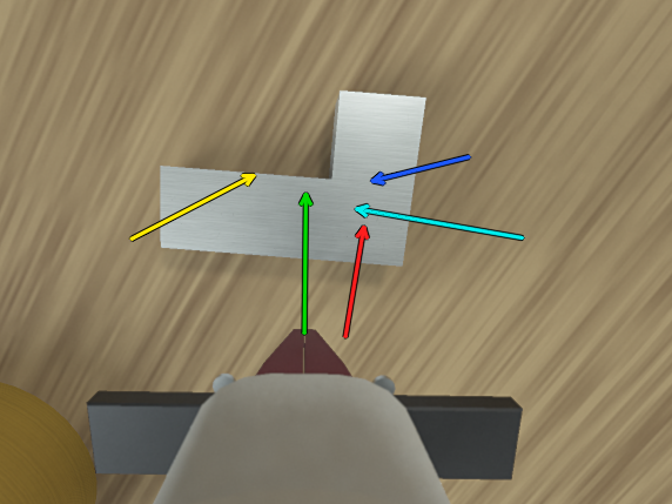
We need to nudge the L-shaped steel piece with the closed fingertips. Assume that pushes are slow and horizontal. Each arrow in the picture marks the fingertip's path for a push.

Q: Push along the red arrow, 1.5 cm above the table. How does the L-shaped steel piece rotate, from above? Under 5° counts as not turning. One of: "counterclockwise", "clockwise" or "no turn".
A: counterclockwise
